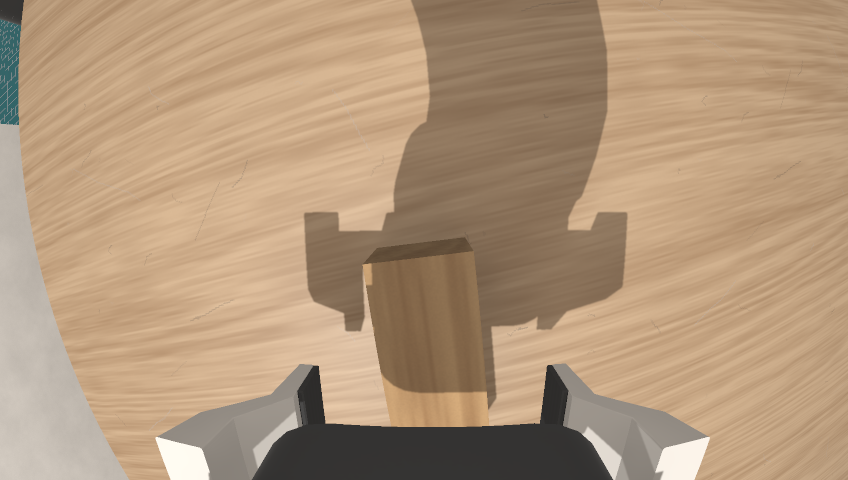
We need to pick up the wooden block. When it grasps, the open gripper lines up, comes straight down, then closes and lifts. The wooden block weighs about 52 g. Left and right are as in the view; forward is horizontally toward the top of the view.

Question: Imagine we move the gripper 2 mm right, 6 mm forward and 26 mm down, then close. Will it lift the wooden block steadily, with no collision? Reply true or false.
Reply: true
